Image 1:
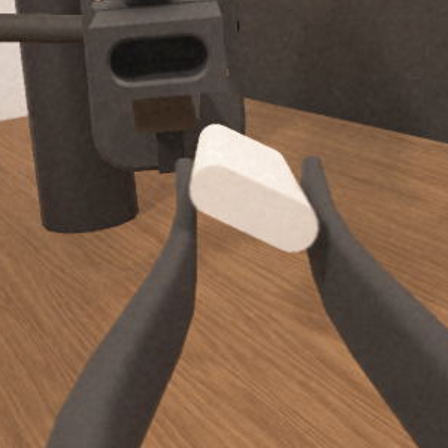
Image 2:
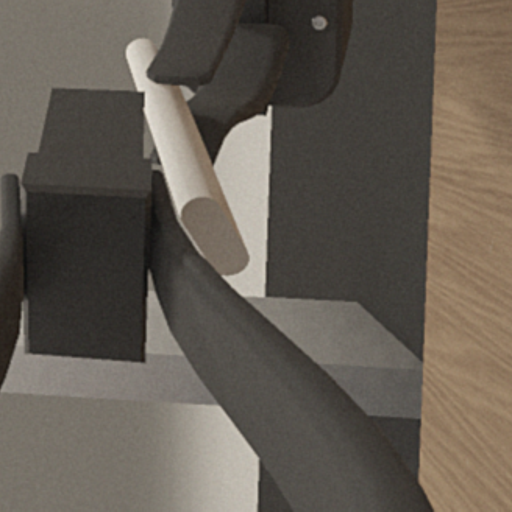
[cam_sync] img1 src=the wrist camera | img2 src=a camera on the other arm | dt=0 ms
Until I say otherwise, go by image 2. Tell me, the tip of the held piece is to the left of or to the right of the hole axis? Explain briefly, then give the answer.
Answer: Tip at (215, 237), hole at (97, 160)
Gap along the axis ≈ 1.7 mm
Pushed straight in, it lands at (215, 241)
Its miss has a component of 118.5 px right
Scale that way ≈ 4.83 px/mm
Offset = 118.5 / 4.83 = 24.5 mm
So: right

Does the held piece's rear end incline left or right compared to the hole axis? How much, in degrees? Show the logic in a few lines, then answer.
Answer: Tip at (215, 237)
50 mm back along its center line: (172, 122)
If it were straight, that would be at (205, 128)
The difference has a component of 33.5 px left
At about 3.98 px/mm, that's 33.5 / 3.98 = 8.4 mm
Its rear end leans asin(8.4 / 50) = 10° that way, so its tip points right
So: 10° left

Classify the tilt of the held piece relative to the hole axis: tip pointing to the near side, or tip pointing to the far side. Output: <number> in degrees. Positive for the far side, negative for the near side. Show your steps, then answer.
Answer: Tip at (215, 237)
50 mm back along its center line: (172, 122)
If it were straight, that would be at (205, 128)
The difference has a component of 6.7 px to the near side
At about 3.46 px/mm, that's 6.7 / 3.46 = 1.9 mm
Its rear end leans asin(1.9 / 50) = 2° that way, so its tip points to the far side
So: 2

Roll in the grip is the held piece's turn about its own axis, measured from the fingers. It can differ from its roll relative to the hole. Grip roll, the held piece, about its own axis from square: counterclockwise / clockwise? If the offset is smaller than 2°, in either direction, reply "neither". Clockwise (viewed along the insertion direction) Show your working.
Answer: Across its tip, its midline runs from (197, 245) to (233, 228)
Square in the fingers, that would run from (195, 238) to (235, 235)
So it's rolled about 26° clockwise
So: clockwise

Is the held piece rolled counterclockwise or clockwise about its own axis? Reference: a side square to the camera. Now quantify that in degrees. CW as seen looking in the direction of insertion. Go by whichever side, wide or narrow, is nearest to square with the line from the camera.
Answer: 10° clockwise

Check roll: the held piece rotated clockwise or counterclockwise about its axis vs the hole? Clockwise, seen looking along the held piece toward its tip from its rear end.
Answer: clockwise

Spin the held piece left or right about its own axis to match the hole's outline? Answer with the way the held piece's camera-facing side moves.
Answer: right

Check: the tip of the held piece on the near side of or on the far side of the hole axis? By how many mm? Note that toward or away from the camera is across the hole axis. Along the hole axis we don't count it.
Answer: 19.0 mm to the far side

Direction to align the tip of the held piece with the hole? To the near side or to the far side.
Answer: near side

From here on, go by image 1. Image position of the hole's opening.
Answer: (158, 59)

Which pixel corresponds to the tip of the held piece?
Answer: (242, 153)

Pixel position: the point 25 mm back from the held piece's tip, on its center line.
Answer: (244, 166)

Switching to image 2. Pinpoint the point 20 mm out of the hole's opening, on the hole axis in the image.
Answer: (102, 116)

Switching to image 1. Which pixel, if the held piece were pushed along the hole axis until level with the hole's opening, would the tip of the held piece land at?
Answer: (241, 151)

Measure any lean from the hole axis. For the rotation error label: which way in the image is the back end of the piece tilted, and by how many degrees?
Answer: Left, 3°

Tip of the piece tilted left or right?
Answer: Right
